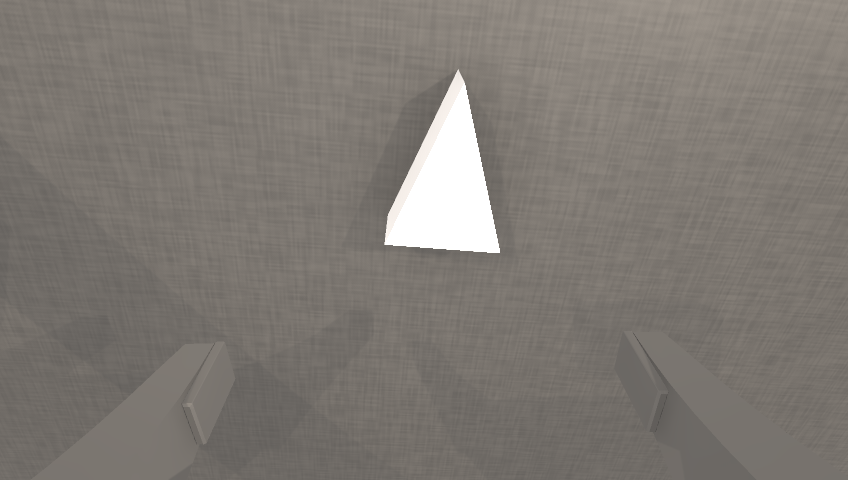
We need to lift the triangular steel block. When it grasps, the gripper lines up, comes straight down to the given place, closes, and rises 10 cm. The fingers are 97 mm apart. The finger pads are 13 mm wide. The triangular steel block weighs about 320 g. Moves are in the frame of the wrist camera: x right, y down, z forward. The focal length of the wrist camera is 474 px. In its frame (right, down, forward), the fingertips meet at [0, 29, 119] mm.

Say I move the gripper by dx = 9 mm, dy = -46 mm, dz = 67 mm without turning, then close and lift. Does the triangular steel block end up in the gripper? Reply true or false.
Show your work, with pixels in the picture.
Open fingertips: [323, 199] and [571, 192]
Their height above the table: 21 mm
Way in: clear.
The fingers overlap it by 6 mm from their tips.
Width at the pads: 35 mm
Once gripped, the pads press on it about 20° from head-on.
Weight: about 320 g
Center of mass: [447, 186], 2 mm horizontally from the middle of where it's gripped
The pads can hold that.
Answer: true

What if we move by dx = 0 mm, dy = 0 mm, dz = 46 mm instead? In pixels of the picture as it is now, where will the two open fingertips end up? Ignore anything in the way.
[284, 326] and [563, 319]

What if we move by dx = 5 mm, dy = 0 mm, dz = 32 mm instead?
[288, 334] and [592, 326]
